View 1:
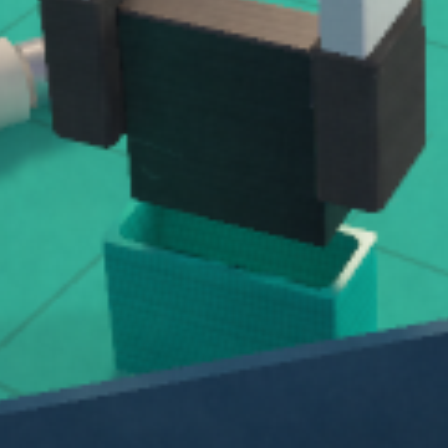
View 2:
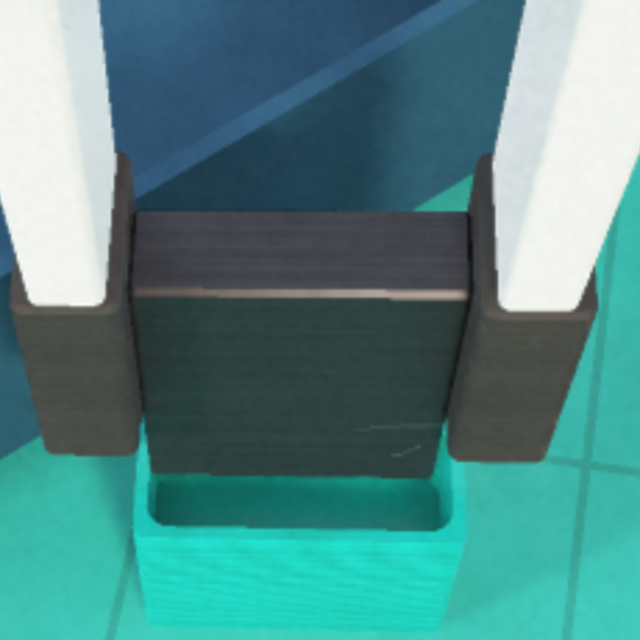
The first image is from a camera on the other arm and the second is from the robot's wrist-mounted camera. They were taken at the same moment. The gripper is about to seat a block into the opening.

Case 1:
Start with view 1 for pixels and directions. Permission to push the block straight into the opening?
No. Shift the block 1.2 mm farther from the camera. Then slide it straight in.
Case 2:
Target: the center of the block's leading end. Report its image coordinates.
[240, 206]
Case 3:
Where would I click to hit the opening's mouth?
[238, 236]
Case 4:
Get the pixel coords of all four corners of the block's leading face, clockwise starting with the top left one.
[161, 167], [347, 213], [323, 248], [134, 200]
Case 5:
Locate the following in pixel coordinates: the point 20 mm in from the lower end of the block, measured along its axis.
[233, 83]
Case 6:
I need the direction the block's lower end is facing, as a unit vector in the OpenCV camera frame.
[0.01, 0.86, 0.52]
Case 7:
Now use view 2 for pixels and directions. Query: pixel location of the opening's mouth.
[299, 477]
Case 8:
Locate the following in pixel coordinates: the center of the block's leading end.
[291, 440]
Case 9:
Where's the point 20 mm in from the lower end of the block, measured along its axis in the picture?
[296, 325]
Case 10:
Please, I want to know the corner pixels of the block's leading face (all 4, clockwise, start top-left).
[158, 405], [427, 409], [428, 476], [154, 472]
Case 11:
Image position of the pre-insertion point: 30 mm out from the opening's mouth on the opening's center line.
[309, 306]
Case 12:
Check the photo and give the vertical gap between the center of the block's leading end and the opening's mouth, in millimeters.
6.0
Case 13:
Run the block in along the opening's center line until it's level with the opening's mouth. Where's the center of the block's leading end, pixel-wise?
[290, 470]
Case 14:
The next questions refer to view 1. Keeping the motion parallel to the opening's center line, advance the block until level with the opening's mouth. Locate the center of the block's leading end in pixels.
[242, 242]
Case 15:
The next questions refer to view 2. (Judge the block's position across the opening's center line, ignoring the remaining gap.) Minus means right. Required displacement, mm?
-1.1 mm
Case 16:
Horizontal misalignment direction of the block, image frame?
left
